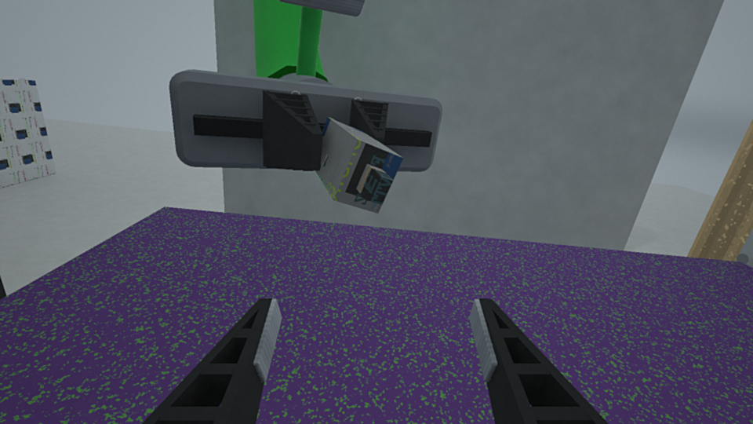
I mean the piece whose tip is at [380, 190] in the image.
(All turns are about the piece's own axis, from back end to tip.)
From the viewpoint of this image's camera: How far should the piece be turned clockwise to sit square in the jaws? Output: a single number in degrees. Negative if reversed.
-17.7
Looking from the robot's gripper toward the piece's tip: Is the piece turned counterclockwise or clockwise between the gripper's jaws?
Counterclockwise
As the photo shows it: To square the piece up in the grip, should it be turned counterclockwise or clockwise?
Counterclockwise
